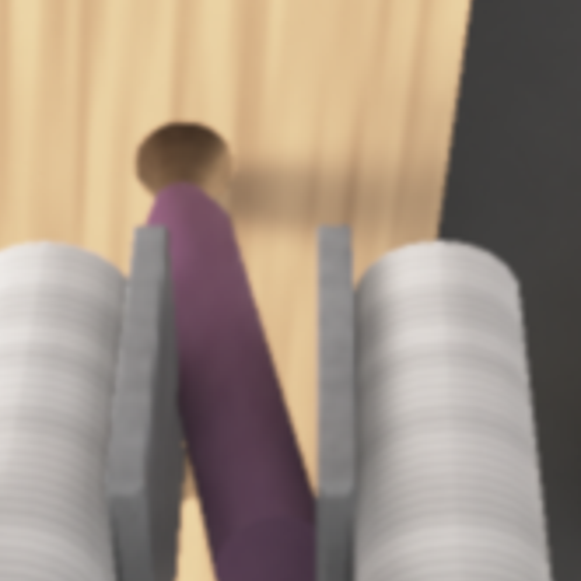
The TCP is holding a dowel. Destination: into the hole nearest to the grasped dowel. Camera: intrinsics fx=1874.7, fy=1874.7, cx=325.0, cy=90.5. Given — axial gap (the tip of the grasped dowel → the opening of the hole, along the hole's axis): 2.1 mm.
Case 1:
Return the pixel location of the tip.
(180, 208)
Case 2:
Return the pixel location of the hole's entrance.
(184, 164)
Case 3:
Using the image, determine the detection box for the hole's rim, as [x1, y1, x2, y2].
[136, 123, 232, 205]
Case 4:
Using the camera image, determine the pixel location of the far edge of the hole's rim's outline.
(181, 205)
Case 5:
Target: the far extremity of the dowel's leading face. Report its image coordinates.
(179, 234)
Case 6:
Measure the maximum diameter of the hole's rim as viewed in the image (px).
96 px
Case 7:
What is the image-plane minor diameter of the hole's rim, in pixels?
82 px
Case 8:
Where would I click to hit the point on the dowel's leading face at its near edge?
(182, 182)
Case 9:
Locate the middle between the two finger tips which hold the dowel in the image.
(247, 348)
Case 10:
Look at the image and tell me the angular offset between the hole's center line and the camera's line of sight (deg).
31°
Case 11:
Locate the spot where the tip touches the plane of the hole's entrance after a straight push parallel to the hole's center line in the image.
(182, 190)
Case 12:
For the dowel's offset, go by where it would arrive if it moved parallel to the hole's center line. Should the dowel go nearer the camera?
Yes
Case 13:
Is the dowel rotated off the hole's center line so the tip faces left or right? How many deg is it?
Left, 9°
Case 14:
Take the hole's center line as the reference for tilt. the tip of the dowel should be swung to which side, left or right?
right
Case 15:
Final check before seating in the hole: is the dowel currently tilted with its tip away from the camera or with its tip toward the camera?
It is tilted with its tip 4° away from the camera.
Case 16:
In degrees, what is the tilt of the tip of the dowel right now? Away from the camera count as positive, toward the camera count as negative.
+4°
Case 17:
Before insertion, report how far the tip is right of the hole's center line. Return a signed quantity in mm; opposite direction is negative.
-0.1
